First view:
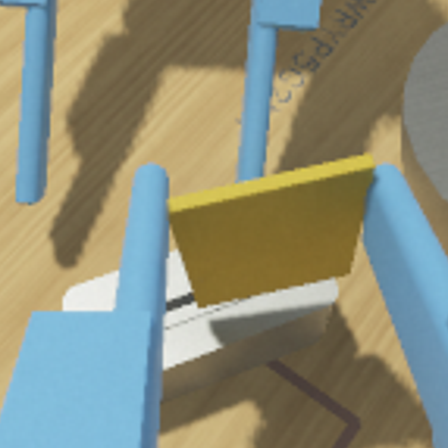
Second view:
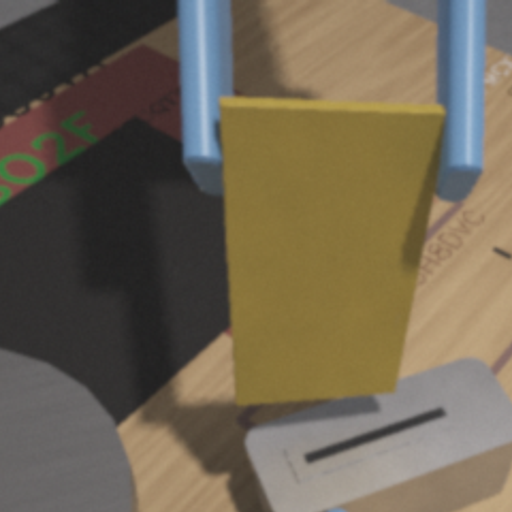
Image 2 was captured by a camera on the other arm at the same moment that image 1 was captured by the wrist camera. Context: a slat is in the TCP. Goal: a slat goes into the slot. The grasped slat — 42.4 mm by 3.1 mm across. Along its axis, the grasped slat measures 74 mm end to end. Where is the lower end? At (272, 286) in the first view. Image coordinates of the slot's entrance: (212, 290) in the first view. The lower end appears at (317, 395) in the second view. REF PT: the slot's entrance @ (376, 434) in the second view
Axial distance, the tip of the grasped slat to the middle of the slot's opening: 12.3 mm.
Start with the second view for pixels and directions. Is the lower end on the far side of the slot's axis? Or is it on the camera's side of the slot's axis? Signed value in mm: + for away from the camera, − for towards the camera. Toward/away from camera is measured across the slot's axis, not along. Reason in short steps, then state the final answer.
The second view: lower end at (317, 395), slot at (376, 434)
The first view: lower end at (272, 286), slot at (212, 290)
Let g be the gap along the axis, d the offset away from the second view's camera, and s the offset to the right in the second view
s ≈ -16.0 mm
In the second view it looks 9.7 mm out along the axis: 0.57 g + 0.82 d + 0.06 s = 9.7
In the first view it looks 2.3 mm out along the axis: 0.4 g - 0.91 d - 0.09 s = 2.3
Solving: g = 12.3 mm, d = 4.5 mm
Final answer: 4.5

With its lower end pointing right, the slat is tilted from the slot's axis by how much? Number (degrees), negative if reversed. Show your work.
Lower end at (317, 395)
50 mm back along its center line: (329, 224)
If it were straight, that would be at (303, 243)
The difference has a component of 26.1 px right
At about 4.87 px/mm, that's 26.1 / 4.87 = 5.4 mm
Its tail end leans asin(5.4 / 50) = 6° that way, so its lower end points left
Final answer: -6

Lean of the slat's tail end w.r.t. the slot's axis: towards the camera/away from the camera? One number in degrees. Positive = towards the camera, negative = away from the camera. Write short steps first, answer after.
Lower end at (317, 395)
50 mm back along its center line: (329, 224)
If it were straight, that would be at (303, 243)
The difference has a component of 20.9 px away from the camera
At about 3.34 px/mm, that's 20.9 / 3.34 = 6.3 mm
Its tail end leans asin(6.3 / 50) = 7° that way, so its lower end points towards the camera
Final answer: -7

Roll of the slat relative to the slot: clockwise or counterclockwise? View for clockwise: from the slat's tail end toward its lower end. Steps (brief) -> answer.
Across its lower end, its midline runs from (235, 401) to (393, 389)
Matched to the slot, that would run from (239, 412) to (388, 379)
So it's rolled about 11° clockwise
Final answer: Clockwise

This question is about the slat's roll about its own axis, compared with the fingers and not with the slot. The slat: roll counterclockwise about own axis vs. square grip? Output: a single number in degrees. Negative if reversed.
12
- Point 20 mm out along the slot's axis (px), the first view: (214, 260)
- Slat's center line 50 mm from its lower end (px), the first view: (270, 224)
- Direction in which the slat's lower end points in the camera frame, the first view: [0.09, 0.40, 0.91]
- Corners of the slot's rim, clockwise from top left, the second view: (302, 454), (442, 406), (447, 415), (307, 464)
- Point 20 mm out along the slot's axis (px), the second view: (378, 389)
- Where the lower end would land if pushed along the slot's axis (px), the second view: (319, 422)
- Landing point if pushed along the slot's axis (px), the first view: (268, 304)
